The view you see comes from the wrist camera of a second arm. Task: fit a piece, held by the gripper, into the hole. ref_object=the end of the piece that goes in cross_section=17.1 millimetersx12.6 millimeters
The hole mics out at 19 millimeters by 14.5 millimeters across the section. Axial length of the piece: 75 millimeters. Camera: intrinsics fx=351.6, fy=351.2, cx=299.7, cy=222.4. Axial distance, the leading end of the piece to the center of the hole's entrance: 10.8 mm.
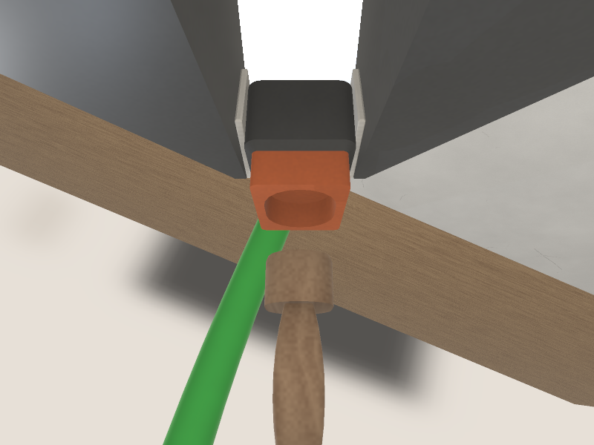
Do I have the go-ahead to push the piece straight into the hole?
Yes. It's lined up and straight, so push it straight in.
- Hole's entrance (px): (300, 210)
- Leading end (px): (299, 261)
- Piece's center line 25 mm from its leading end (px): (298, 403)
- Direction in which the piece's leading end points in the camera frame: [0.00, -0.93, 0.37]
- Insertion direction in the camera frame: [0.00, -0.93, 0.37]
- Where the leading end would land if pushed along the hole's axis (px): (299, 211)
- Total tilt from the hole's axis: 0 deg
